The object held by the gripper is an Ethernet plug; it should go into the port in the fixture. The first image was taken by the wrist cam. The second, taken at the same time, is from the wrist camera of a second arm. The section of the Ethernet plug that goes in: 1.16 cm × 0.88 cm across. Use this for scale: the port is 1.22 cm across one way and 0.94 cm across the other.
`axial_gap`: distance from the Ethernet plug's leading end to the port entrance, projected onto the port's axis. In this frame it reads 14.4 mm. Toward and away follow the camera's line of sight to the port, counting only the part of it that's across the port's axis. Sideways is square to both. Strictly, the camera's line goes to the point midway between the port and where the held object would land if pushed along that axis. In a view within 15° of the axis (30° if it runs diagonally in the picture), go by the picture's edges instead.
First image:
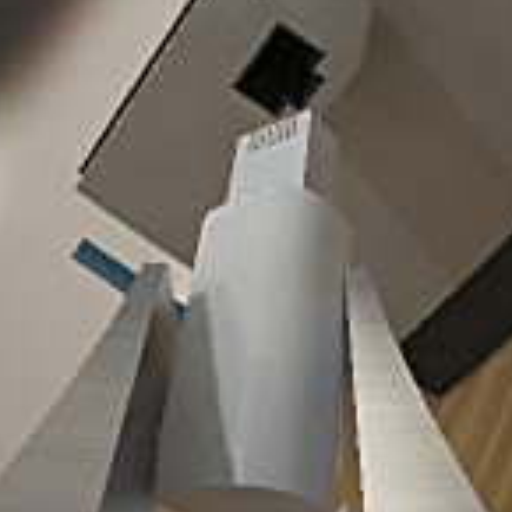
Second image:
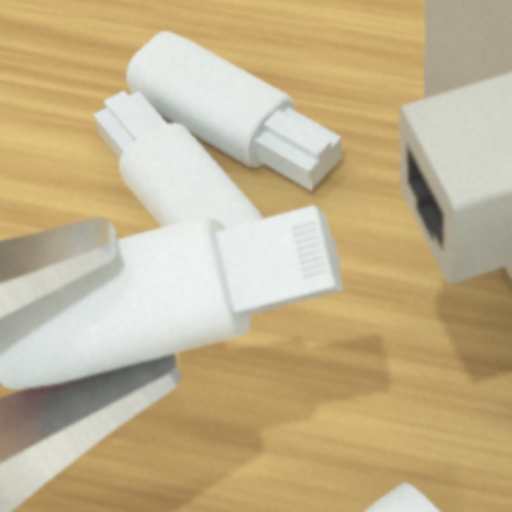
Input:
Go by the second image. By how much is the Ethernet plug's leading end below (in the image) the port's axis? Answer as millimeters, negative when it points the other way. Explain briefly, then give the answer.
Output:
Leading end at (329, 248), port at (425, 197)
Gap along the axis ≈ 14.4 mm
Pushed straight in, it lands at (423, 218)
Its miss has a component of 19.4 px down in the image
Scale that way ≈ 7.13 px/mm
Offset = 19.4 / 7.13 = 2.7 mm
Answer: 2.7

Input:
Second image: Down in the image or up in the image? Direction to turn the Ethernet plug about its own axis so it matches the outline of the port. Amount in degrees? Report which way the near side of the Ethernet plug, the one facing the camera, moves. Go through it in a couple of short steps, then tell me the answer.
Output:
Across its leading end, its midline runs from (320, 209) to (339, 288)
Matched to the port, that would run from (325, 215) to (334, 282)
So it's rolled about 25° down in the image
Answer: 25 deg up

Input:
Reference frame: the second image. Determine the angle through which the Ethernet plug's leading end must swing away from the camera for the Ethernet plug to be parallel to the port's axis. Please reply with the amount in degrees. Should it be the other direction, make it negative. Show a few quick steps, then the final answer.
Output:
If it were straight, the Ethernet plug would be seen about 81° from end-on
It's seen about 100° from end-on
Its tail end leans 100 - 81 = 19° away from the camera, so its leading end points toward the camera
Answer: 19

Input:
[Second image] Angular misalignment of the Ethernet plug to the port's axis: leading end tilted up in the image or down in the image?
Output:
down

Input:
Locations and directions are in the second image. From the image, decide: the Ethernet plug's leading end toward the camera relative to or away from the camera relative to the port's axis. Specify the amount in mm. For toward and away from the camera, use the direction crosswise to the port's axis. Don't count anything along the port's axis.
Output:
4.6 mm away

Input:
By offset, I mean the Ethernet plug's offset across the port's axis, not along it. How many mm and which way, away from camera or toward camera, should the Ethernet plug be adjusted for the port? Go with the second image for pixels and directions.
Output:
4.6 mm toward the camera.
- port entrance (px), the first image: (277, 71)
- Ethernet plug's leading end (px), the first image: (288, 137)
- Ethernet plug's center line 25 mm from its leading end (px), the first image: (267, 295)
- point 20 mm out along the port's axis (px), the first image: (248, 131)
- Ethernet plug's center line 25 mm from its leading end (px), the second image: (165, 292)
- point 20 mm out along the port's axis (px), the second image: (290, 240)
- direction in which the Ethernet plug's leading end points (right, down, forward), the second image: [0.96, -0.23, -0.14]
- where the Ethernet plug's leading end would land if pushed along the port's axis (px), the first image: (305, 93)

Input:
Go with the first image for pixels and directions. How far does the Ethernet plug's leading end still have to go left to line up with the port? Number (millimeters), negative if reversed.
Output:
5.1
